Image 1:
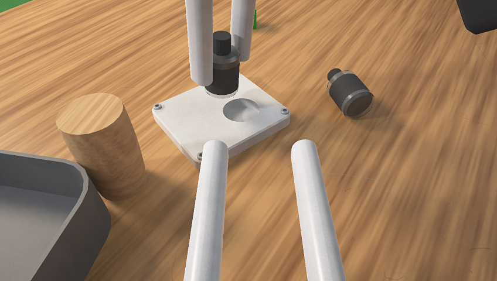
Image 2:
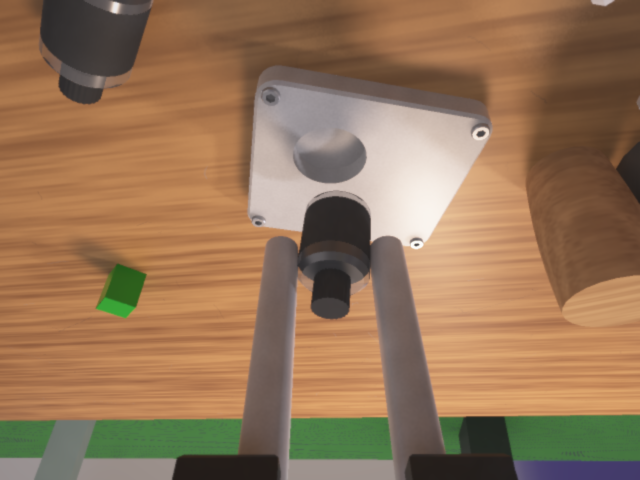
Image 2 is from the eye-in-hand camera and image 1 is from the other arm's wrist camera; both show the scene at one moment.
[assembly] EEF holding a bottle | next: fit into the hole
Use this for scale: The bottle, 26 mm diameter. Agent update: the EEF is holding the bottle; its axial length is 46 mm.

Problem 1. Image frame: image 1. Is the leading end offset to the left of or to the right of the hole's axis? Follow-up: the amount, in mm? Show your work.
Leading end at (221, 89), hole at (241, 109)
Gap along the axis ≈ 13.4 mm
Pushed straight in, it lands at (222, 103)
Its miss has a component of 17.6 px to the left
Scale that way ≈ 1.26 px/mm
Offset = 17.6 / 1.26 = 14.0 mm
Answer: left, 14.0 mm
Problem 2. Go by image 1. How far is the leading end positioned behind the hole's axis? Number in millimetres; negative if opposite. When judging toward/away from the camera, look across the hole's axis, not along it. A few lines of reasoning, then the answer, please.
Image 1: leading end at (221, 89), hole at (241, 109)
Image 2: leading end at (338, 211), hole at (329, 157)
Let g be the gap along the axis, d the offset away from image 1's camera, and s the offset to the right in image 1
s ≈ -14.0 mm
In image 1 it looks 16.1 mm out along the axis: 0.77 g + 0.64 d + 0.02 s = 16.1
In image 2 it looks 4.2 mm across the axis (right is positive): -0.66 d - 0.75 s = 4.2
Solving: g = 13.3 mm, d = 9.5 mm
Answer: +9.5
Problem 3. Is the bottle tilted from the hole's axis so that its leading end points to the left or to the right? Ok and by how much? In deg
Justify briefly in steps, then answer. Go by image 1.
Leading end at (221, 89)
30 mm back along its center line: (221, 55)
If it were straight, that would be at (217, 55)
The difference has a component of 3.6 px to the right
At about 1.41 px/mm, that's 3.6 / 1.41 = 2.6 mm
Its back end leans asin(2.6 / 30) = 5° that way, so its leading end points to the left
Answer: left, 5°
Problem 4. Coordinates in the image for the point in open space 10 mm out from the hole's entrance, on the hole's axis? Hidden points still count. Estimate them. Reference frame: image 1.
(240, 99)
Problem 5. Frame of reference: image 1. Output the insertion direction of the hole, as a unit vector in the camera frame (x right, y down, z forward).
[0.02, 0.70, 0.71]
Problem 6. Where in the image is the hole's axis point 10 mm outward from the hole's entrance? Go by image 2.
(329, 175)
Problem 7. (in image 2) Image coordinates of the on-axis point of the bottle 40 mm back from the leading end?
(331, 294)
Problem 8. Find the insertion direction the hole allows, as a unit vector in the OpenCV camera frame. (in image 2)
[0.04, -0.79, 0.61]
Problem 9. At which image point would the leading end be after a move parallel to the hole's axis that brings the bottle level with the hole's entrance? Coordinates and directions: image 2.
(338, 187)
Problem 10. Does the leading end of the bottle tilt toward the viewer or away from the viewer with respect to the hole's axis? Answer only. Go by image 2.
away
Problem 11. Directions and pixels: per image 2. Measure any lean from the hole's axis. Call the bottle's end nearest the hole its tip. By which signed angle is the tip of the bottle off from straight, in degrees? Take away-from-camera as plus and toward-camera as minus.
+4°
